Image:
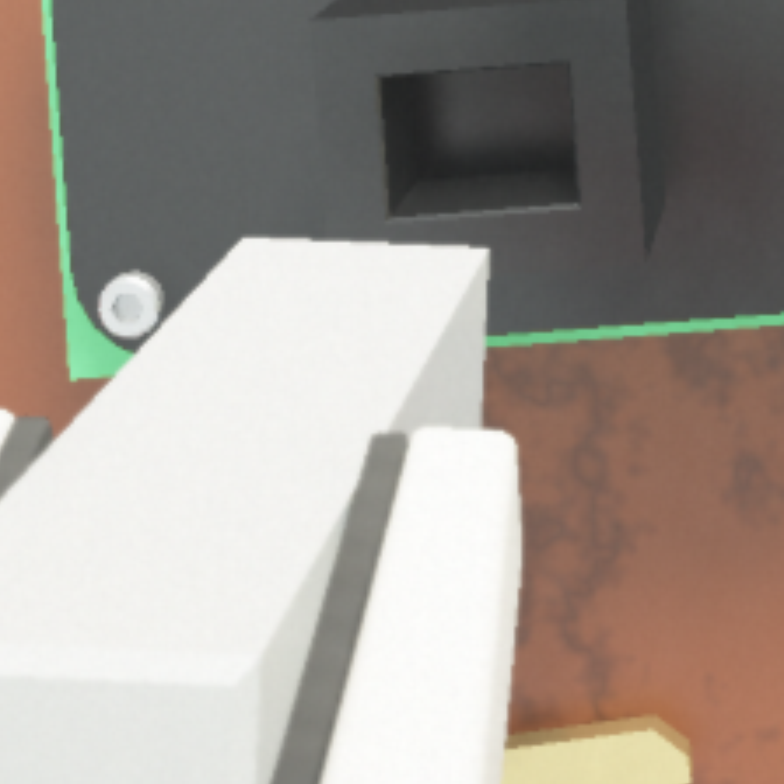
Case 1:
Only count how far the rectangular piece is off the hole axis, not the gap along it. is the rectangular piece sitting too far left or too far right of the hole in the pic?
too far right
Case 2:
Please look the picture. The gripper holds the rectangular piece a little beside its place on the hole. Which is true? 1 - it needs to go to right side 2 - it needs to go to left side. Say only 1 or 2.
2
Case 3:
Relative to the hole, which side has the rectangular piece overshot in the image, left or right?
Right
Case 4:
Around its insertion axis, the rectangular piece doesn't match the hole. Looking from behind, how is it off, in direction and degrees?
Clockwise by 7°
